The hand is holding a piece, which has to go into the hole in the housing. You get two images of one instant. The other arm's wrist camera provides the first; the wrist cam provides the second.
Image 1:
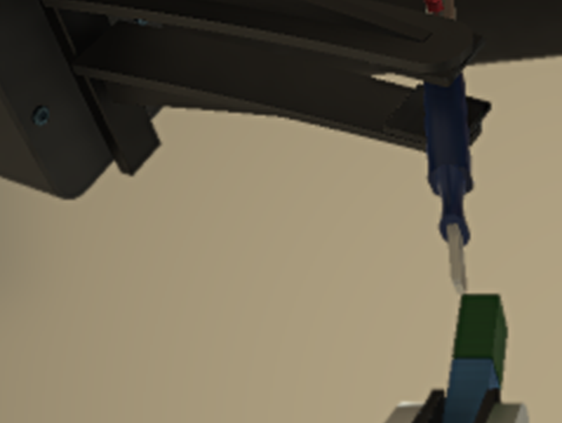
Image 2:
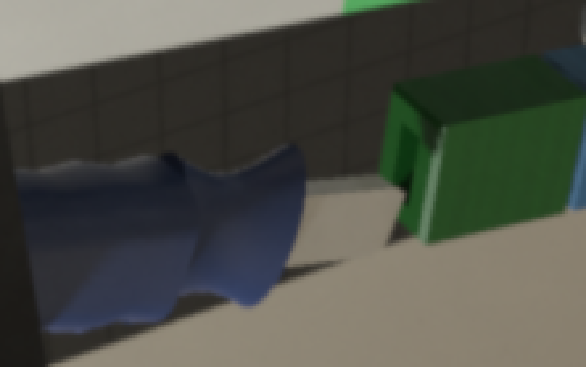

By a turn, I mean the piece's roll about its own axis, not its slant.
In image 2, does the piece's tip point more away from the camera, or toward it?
away
